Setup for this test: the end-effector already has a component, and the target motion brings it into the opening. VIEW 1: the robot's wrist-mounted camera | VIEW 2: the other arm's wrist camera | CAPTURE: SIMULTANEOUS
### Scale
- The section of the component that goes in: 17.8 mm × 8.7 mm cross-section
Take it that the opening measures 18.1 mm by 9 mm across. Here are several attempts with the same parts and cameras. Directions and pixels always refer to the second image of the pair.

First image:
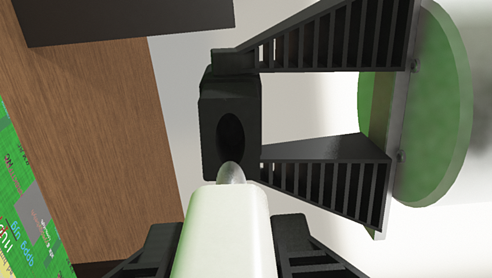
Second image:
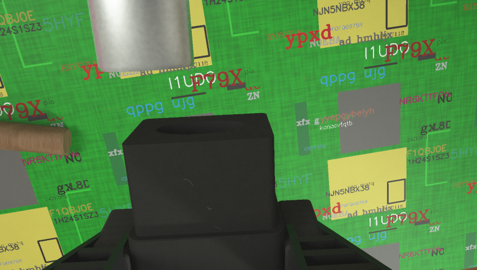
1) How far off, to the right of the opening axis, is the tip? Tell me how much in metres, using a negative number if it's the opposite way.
-0.0091
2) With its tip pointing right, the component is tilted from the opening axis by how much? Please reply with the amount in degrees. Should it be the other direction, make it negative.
0
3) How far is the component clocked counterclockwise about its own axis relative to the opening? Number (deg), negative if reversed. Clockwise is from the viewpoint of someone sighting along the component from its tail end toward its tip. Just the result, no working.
1
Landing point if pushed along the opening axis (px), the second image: (154, 130)
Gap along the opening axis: 0.0121 m

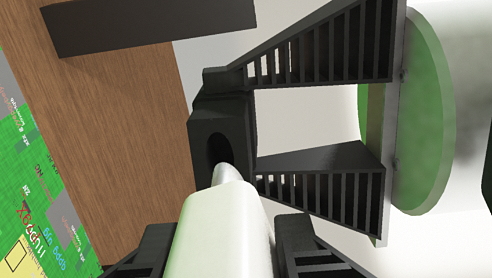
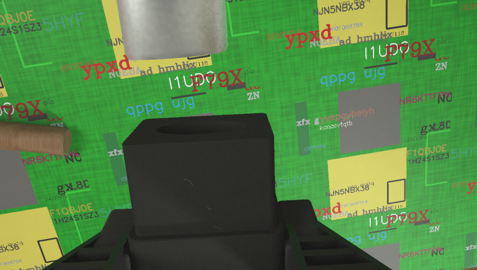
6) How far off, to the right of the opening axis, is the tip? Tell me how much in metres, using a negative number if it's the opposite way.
-0.0030
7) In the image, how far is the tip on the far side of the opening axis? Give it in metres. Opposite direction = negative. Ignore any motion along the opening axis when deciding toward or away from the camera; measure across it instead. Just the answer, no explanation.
-0.0043
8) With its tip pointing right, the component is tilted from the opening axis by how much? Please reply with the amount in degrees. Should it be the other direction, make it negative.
0
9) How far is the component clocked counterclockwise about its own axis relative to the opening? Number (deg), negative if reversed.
15
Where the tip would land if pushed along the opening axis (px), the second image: (186, 134)
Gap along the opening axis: 0.0147 m

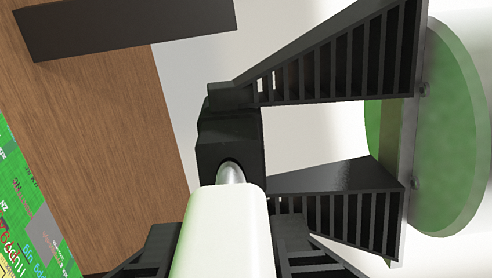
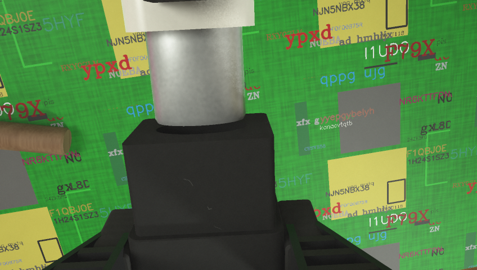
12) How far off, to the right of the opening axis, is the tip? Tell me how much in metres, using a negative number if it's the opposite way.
0.0000
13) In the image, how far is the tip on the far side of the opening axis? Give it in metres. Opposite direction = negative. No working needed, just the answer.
0.0000
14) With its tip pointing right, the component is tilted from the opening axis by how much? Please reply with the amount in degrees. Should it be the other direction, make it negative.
0
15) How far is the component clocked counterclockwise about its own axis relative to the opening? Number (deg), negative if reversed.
0
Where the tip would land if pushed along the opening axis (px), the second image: (201, 127)
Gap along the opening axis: 0.0015 m
